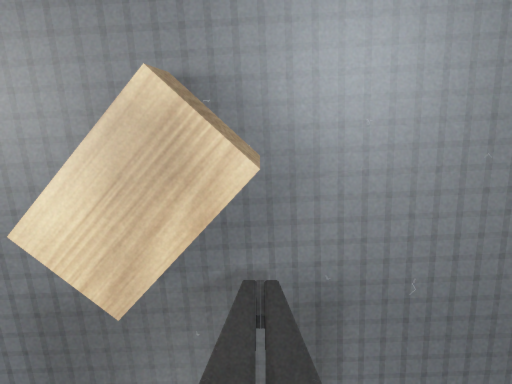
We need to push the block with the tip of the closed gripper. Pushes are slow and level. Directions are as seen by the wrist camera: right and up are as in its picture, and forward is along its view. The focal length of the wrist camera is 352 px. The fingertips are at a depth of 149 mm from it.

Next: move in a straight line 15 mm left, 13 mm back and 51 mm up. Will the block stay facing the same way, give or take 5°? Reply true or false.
false
